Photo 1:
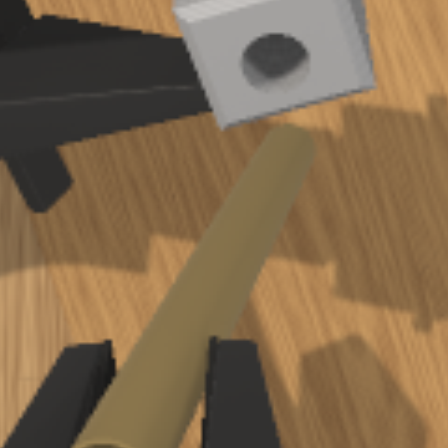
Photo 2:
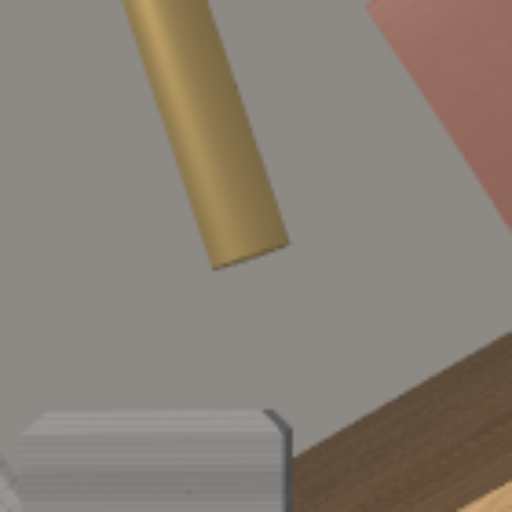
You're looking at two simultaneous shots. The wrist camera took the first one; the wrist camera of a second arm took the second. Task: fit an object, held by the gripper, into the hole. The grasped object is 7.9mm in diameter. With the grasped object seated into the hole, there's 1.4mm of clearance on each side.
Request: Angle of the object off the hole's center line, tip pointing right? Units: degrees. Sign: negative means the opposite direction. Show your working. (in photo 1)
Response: Tip at (289, 149)
50 mm back along its center line: (218, 277)
If it were straight, that would be at (294, 385)
The difference has a component of 72.2 px left
At about 8.86 px/mm, that's 72.2 / 8.86 = 8.1 mm
Its tail end leans asin(8.1 / 50) = 9° that way, so its tip points right
Answer: 9
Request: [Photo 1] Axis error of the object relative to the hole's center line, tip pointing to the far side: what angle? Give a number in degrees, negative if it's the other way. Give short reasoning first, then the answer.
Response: Tip at (289, 149)
50 mm back along its center line: (218, 277)
If it were straight, that would be at (294, 385)
The difference has a component of 93.2 px to the near side
At about 6.65 px/mm, that's 93.2 / 6.65 = 14.0 mm
Its tail end leans asin(14.0 / 50) = 16° that way, so its tip points to the far side
Answer: 16
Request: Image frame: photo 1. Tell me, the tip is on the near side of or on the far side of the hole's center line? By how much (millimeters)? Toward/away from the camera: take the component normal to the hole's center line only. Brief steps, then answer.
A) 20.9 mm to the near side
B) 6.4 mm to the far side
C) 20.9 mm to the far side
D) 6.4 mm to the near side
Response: Photo 1: tip at (289, 149), hole at (275, 64)
Photo 2: tip at (251, 256), hole at (183, 409)
Let g be the gap along the axis, d the offset away from photo 1's camera, and s the offset to the right in photo 1
s ≈ 1.9 mm
In photo 1 it looks 12.6 mm out along the axis: 0.48 g + 0.88 d - 0.01 s = 12.6
In photo 2 it looks 14.6 mm out along the axis: 1.0 g = 14.6
Solving: g = 14.6 mm, d = 6.4 mm
Answer: B
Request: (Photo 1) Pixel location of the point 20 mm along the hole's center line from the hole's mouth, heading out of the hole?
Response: (275, 132)
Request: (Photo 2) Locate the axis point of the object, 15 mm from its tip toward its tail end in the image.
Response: (202, 111)
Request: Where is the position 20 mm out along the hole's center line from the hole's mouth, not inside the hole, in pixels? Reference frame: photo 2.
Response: (183, 202)
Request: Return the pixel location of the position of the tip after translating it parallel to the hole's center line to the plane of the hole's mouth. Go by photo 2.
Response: (251, 409)
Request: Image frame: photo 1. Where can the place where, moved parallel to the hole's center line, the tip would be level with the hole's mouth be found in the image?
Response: (288, 99)
